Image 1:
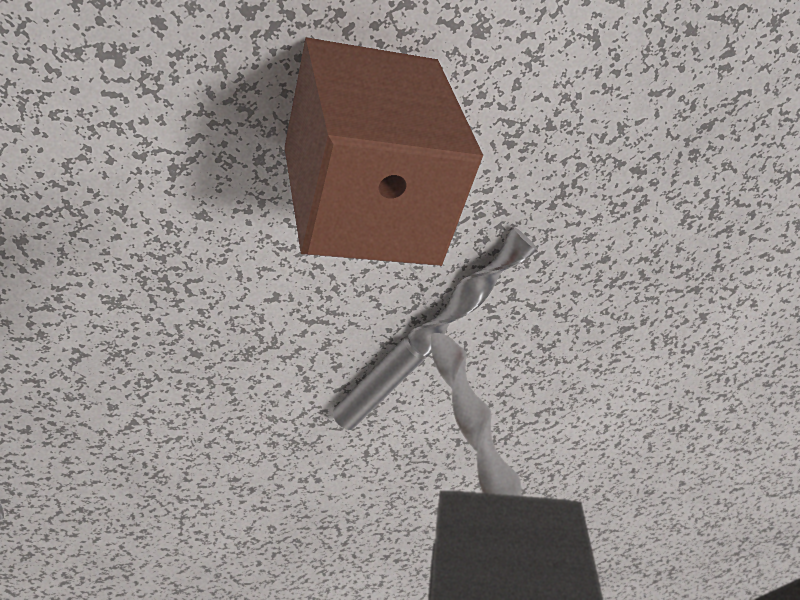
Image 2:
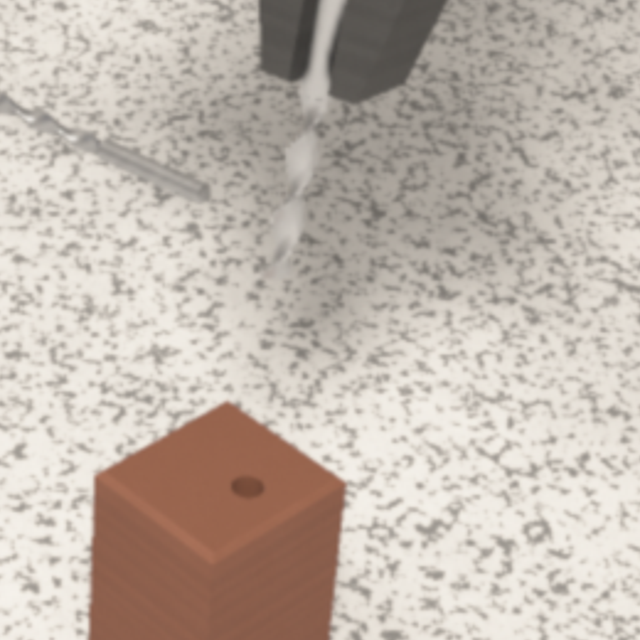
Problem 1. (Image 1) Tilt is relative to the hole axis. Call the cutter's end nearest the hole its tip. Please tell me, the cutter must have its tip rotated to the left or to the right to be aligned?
To the right.
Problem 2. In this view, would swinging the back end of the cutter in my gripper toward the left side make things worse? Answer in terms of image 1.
No
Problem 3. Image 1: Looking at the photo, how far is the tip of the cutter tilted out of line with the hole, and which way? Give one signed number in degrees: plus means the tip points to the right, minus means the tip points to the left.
-3°
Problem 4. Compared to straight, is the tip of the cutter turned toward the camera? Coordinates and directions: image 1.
No
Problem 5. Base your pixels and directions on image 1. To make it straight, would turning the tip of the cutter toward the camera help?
Yes
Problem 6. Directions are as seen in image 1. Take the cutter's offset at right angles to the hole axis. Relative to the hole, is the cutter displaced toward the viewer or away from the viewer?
Toward the viewer
